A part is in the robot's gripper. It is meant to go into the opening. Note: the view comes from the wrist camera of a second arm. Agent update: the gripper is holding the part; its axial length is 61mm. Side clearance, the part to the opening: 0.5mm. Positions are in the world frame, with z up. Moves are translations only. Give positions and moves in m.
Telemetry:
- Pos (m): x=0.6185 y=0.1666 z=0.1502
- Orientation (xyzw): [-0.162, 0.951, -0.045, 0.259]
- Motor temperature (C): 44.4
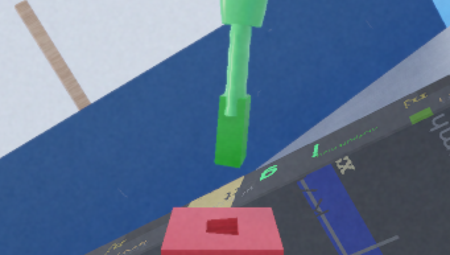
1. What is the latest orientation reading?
[-0.162, 0.951, -0.045, 0.259]

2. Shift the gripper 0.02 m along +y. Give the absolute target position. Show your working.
Now at x=0.6185 y=0.1666 z=0.1502
Move by x=0.0000 y=0.0200 z=0.0000
x: 0.6185 + 0.0000 = 0.6185
y: 0.1666 + 0.0200 = 0.1866
z: 0.1502 + 0.0000 = 0.1502
Final answer: x=0.6185 y=0.1866 z=0.1502
